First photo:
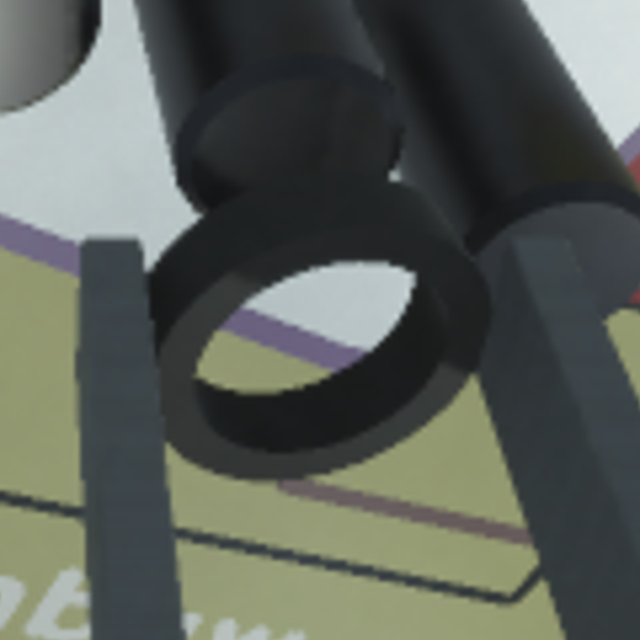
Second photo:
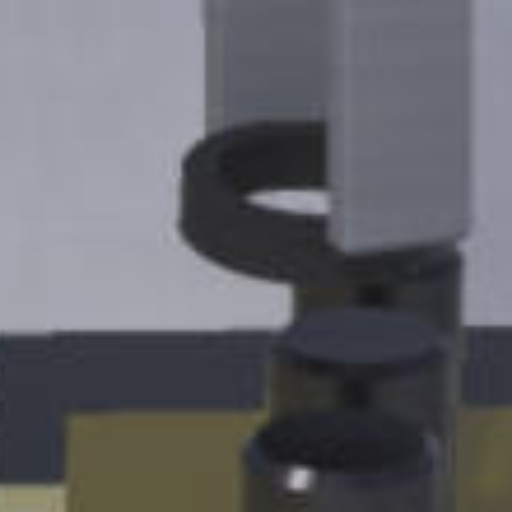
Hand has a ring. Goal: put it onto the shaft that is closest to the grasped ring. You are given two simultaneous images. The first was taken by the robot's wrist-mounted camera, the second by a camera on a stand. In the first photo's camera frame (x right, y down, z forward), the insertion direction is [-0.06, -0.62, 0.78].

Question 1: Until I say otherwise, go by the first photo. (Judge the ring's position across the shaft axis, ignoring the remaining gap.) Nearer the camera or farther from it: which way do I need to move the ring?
Nearer the camera.
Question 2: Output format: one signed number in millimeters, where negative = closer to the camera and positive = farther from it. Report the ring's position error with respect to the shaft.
4.6
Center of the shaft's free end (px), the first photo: [291, 159]
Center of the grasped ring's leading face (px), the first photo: [293, 303]
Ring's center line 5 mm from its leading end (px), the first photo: [314, 346]
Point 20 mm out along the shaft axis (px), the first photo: [348, 326]
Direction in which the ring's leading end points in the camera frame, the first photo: [-0.18, -0.61, 0.77]
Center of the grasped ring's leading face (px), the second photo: [309, 231]
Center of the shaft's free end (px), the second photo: [361, 334]
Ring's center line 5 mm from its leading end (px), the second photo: [312, 187]
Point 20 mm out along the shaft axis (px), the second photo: [364, 153]
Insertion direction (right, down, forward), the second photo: [-0.04, 0.97, 0.23]
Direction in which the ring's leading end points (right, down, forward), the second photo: [-0.10, 0.94, 0.33]
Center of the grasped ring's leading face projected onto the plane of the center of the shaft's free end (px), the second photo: [307, 336]
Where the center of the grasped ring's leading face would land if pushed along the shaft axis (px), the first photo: [264, 210]
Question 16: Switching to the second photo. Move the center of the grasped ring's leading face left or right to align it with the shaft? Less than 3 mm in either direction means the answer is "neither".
Right
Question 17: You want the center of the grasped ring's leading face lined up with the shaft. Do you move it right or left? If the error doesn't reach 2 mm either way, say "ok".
Right
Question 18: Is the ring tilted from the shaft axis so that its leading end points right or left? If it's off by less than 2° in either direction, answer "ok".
Left
